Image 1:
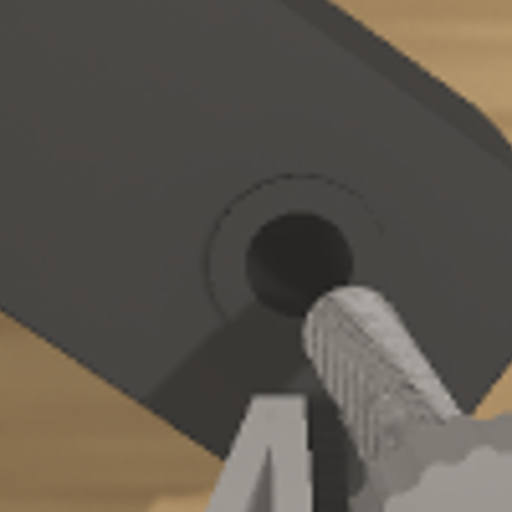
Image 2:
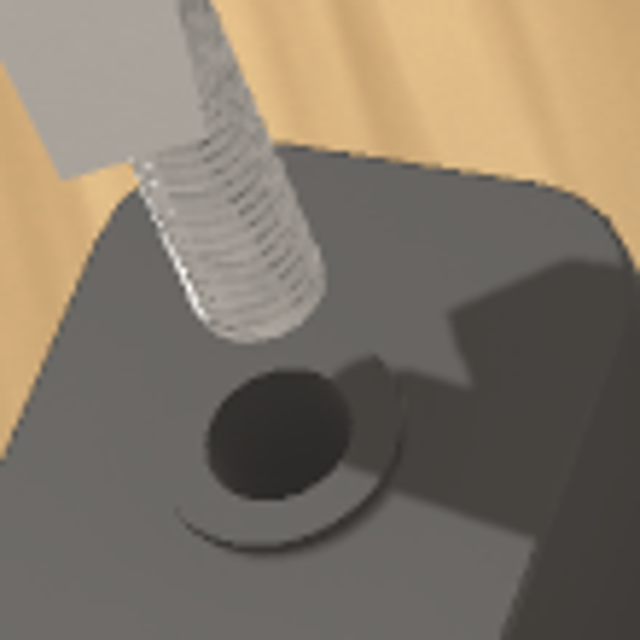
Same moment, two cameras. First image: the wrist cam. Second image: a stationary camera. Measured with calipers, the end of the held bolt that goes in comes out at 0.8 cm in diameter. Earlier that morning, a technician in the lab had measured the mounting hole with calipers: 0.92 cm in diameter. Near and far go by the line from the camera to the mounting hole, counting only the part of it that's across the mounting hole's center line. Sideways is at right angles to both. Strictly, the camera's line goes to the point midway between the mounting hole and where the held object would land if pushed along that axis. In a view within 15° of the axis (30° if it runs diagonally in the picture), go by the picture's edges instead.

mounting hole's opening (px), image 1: (298, 264)
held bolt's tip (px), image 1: (350, 330)
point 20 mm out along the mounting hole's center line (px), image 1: (316, 327)
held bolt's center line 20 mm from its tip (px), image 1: (401, 419)
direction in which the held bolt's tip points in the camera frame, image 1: [-0.16, -0.35, 0.93]
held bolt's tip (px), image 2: (262, 292)
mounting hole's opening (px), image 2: (279, 434)
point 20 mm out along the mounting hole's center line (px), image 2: (180, 280)
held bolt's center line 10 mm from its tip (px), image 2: (220, 195)
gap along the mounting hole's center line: 10.3 mm
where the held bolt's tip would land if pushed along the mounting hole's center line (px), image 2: (310, 370)
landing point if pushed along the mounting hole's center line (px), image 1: (339, 298)

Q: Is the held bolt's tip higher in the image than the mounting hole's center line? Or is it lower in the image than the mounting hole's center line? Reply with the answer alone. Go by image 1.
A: lower

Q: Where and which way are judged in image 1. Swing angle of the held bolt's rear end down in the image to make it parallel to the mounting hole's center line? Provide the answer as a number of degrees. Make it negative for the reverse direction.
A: -3.9

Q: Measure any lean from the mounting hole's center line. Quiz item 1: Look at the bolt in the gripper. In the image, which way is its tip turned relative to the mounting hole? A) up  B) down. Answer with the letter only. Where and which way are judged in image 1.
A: A

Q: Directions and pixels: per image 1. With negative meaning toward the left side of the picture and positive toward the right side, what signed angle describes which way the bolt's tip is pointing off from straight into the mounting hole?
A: -6.0°

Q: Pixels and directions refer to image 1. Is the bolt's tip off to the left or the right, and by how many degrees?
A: The left, 6.0°

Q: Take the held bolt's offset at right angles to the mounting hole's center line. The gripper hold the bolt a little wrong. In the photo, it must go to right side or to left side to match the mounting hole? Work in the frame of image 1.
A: Left side

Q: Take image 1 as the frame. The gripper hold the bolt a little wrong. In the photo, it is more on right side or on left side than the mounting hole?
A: Right side

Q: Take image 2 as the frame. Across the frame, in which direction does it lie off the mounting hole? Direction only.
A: right
